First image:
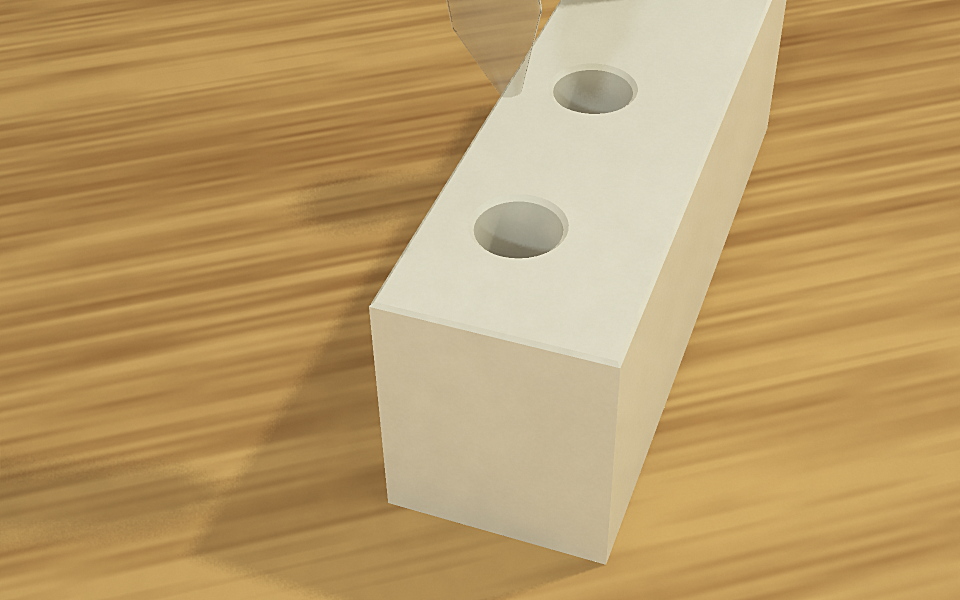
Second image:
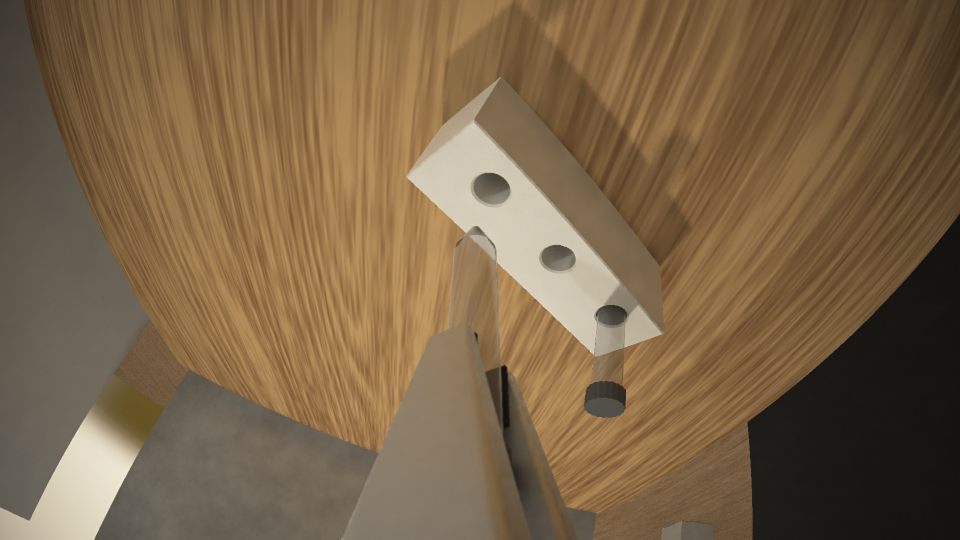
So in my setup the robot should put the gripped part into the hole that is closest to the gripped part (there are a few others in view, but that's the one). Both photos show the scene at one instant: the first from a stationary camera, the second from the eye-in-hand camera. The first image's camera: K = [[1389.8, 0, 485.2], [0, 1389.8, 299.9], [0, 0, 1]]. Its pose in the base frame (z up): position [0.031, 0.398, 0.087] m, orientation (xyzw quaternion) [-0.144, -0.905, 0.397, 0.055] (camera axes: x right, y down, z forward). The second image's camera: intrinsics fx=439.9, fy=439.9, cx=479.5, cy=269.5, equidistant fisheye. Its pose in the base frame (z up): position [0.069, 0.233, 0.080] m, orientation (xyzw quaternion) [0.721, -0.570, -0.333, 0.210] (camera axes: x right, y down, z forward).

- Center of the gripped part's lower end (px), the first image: (510, 92)
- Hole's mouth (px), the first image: (518, 225)
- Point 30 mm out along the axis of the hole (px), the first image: (518, 51)
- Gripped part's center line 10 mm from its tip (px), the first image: (497, 23)
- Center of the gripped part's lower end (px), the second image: (475, 229)
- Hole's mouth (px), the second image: (491, 190)
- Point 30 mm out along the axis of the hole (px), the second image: (468, 246)
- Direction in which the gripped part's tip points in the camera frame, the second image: [0.00, -0.65, 0.76]
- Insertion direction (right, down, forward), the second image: [0.24, -0.68, 0.69]
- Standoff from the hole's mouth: 23.4 mm
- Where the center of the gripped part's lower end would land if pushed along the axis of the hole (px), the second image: (492, 188)
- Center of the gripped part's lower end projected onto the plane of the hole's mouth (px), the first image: (511, 225)
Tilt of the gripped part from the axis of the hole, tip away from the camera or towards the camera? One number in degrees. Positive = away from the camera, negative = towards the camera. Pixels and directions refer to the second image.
8.1
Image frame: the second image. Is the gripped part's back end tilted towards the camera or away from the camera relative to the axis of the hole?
Towards
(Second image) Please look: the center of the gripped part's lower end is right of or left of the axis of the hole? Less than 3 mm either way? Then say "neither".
neither
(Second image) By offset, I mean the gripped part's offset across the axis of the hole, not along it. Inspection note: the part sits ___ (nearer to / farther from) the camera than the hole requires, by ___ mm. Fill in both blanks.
Nearer to, 1.1 mm
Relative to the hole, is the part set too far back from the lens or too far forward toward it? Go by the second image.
Too far forward toward the lens, 1.1 mm.
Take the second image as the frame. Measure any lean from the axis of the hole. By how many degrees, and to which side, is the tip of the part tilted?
11.8° to the left
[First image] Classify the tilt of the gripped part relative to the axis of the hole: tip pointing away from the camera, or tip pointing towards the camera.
Towards
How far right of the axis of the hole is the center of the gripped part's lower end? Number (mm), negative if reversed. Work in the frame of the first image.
-1.1
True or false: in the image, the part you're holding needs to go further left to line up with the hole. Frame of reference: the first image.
False
